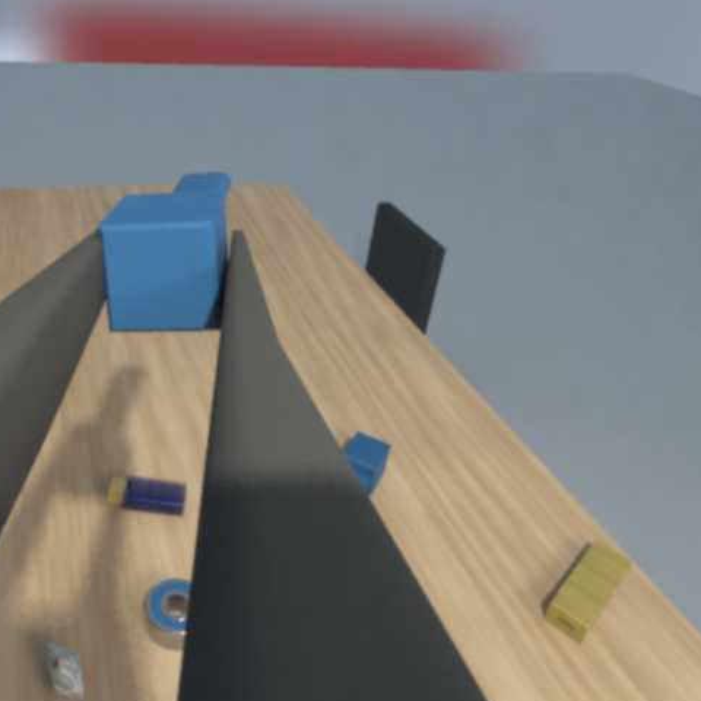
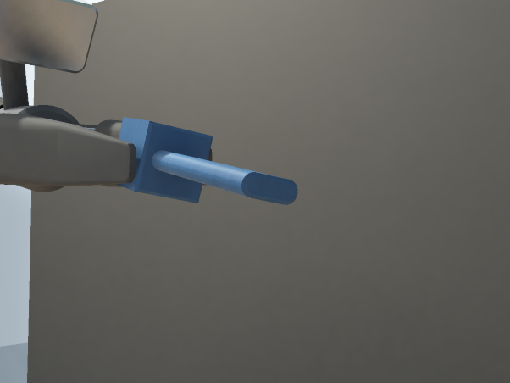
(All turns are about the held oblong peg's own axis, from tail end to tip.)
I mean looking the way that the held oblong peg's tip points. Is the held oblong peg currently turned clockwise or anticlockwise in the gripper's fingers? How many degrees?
Anticlockwise, 9°

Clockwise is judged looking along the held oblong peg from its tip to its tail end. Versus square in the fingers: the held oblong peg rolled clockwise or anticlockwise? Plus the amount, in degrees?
Clockwise, 9°

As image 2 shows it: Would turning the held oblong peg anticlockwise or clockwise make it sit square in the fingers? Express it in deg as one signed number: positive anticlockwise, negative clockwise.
+9
